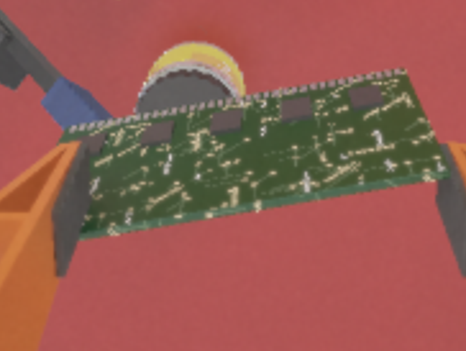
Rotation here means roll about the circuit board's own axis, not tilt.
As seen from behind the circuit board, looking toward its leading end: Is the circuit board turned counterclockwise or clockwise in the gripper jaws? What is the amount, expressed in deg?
Counterclockwise, 11°
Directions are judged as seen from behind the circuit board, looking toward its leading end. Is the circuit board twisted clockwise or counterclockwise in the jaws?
Counterclockwise
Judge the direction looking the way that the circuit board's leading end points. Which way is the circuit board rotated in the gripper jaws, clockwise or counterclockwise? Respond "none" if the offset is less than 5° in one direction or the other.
Counterclockwise
